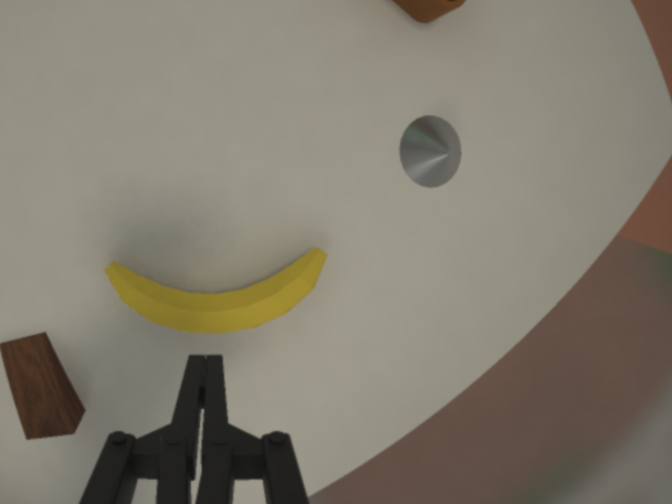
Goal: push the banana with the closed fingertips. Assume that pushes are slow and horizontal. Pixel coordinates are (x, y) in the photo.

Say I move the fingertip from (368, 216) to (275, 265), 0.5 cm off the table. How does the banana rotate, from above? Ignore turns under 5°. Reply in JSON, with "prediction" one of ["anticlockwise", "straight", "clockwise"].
{"prediction": "straight"}
